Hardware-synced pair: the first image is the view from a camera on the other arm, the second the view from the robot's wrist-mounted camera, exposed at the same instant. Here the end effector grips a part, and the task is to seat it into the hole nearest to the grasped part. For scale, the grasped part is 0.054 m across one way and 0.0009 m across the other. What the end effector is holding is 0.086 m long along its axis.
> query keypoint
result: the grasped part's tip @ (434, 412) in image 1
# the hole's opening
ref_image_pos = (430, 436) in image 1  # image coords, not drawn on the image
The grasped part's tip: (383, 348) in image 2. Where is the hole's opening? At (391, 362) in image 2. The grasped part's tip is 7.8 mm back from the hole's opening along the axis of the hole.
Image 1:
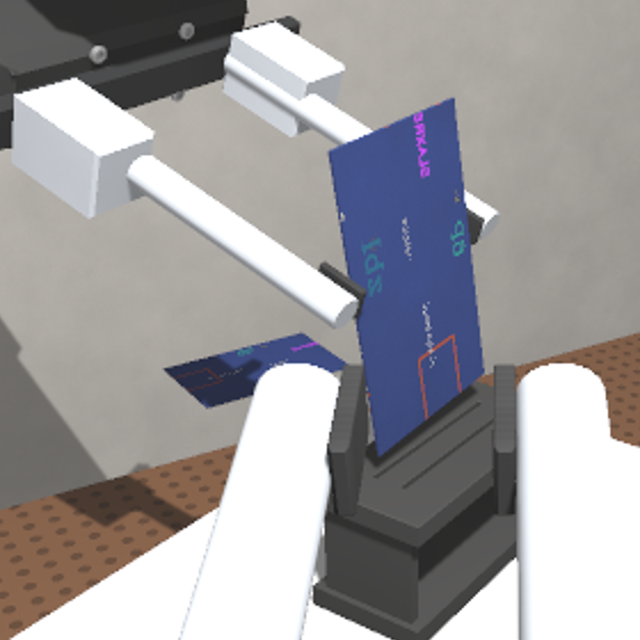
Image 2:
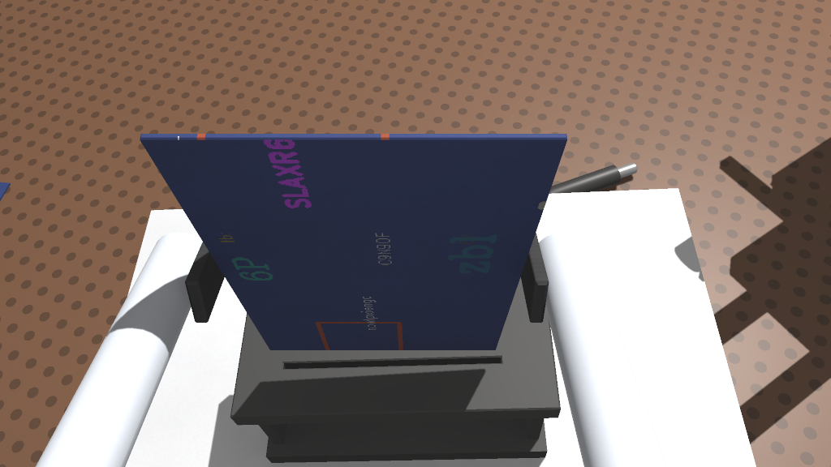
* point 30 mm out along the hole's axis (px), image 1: (432, 344)
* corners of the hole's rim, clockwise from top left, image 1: (374, 474), (476, 402), (481, 403), (378, 476)
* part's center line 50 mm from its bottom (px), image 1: (412, 252)
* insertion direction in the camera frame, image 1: [-0.04, 0.90, 0.44]
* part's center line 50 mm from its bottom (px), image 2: (370, 259)
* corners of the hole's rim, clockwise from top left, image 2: (286, 362), (497, 356), (498, 362), (286, 368)
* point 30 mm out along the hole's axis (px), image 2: (377, 306)
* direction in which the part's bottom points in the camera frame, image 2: [0.00, 0.47, 0.88]
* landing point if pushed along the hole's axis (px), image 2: (386, 361)
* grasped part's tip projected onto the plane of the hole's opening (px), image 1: (434, 435)

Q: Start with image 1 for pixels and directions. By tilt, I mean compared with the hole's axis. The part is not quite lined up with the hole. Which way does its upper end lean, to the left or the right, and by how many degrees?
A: To the left, 7°

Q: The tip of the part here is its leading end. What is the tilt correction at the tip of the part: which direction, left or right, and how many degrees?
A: Left, 7°

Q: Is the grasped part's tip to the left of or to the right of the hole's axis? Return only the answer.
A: right

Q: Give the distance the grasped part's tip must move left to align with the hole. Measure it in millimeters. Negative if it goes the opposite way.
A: 0.9

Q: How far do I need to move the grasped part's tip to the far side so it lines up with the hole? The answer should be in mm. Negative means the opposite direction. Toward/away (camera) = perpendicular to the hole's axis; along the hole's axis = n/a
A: -0.8

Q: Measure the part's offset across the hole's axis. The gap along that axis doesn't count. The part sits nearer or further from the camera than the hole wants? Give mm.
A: Further, 0.8 mm.

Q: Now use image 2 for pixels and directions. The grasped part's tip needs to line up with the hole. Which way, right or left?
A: right

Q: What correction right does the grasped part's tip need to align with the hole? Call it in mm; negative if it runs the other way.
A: 1.1
